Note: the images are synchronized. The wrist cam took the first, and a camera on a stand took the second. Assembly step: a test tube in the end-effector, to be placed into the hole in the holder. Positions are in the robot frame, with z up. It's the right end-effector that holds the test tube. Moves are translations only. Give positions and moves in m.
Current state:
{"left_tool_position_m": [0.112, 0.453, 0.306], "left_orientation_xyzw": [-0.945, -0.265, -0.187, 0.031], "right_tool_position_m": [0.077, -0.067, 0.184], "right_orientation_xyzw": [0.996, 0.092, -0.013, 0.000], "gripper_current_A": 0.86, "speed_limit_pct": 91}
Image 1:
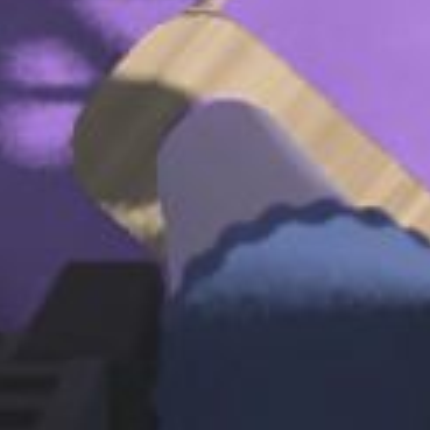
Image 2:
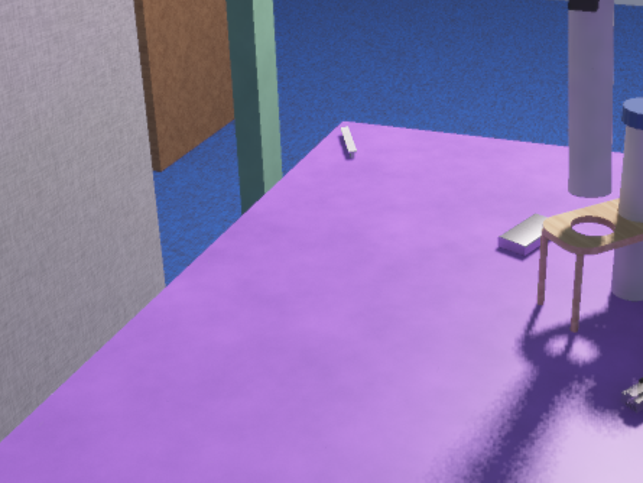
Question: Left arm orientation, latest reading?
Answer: [-0.945, -0.265, -0.187, 0.031]
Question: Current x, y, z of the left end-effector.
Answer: [0.112, 0.453, 0.306]
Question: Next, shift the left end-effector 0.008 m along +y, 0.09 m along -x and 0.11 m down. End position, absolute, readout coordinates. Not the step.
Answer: [0.022, 0.461, 0.196]
